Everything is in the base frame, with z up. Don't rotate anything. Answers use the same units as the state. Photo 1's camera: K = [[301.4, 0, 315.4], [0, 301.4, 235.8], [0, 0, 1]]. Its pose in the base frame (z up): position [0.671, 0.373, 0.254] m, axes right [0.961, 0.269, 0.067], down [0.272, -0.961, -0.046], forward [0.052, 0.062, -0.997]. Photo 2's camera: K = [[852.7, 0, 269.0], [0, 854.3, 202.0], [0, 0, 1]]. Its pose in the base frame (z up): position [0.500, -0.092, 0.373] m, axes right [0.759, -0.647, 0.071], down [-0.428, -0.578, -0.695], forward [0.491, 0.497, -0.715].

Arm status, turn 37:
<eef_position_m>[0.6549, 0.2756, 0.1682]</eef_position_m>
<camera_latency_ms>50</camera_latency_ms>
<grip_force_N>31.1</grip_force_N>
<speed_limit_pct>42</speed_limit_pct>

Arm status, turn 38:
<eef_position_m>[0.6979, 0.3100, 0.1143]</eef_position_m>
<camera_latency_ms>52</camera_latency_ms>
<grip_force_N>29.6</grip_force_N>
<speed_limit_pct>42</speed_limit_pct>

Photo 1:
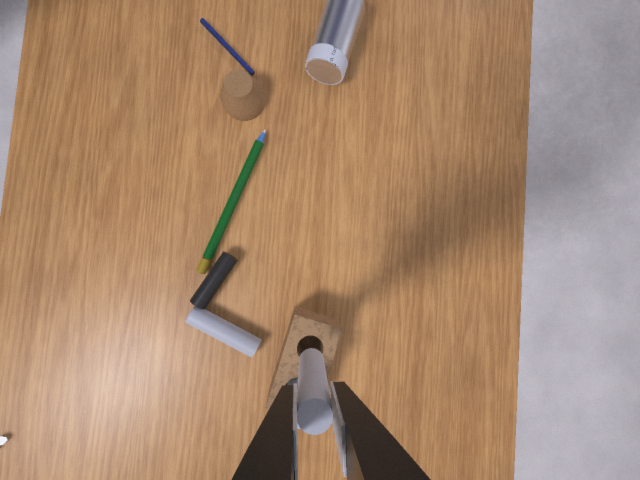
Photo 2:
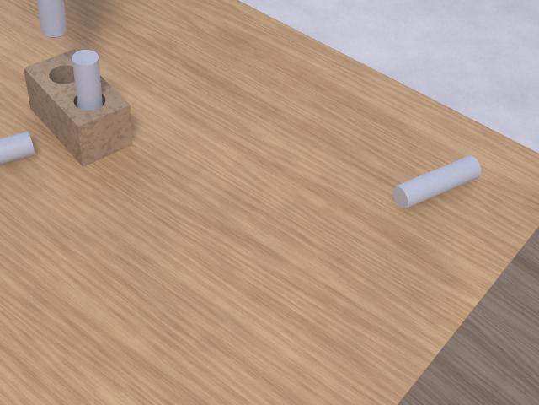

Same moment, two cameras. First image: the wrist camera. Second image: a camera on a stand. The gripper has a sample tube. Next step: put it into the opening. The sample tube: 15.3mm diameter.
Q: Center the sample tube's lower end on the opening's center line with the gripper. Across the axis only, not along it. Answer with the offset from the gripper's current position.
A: [0.0017, -0.0032, 0.0000]
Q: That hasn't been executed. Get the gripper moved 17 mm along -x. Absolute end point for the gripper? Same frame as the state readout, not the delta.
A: [0.6809, 0.3100, 0.1143]
